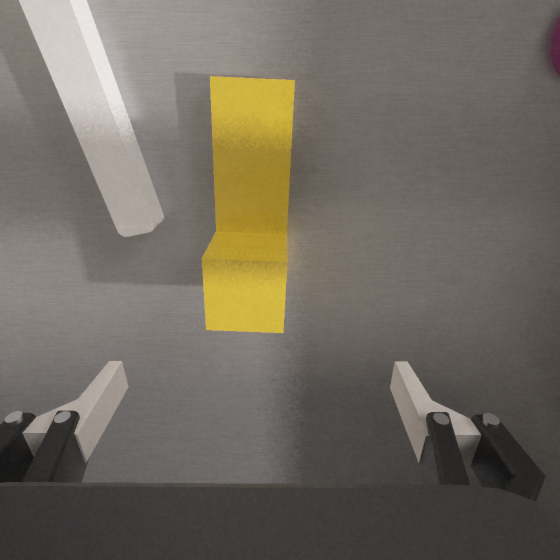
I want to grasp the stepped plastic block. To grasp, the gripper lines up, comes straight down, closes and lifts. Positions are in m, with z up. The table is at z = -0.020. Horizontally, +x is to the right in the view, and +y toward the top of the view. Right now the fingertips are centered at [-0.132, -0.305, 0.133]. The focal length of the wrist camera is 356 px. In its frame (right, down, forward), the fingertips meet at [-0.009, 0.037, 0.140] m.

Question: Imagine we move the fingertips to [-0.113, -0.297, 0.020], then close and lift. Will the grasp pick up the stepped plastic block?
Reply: No
